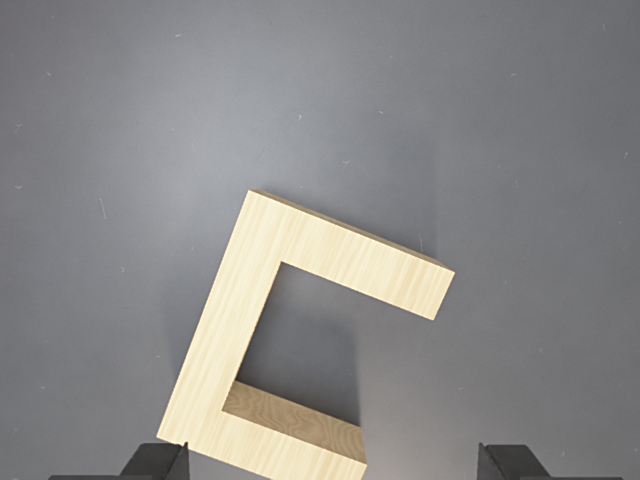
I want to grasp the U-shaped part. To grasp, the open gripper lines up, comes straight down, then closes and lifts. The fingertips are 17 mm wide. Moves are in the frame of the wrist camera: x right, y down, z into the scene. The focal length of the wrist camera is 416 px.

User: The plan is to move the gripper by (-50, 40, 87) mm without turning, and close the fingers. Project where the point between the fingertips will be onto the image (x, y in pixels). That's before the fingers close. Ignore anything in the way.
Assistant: (223, 454)

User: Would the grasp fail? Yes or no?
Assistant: Yes

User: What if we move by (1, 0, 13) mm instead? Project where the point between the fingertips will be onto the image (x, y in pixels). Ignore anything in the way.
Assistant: (335, 447)

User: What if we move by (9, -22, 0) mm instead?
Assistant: (364, 388)
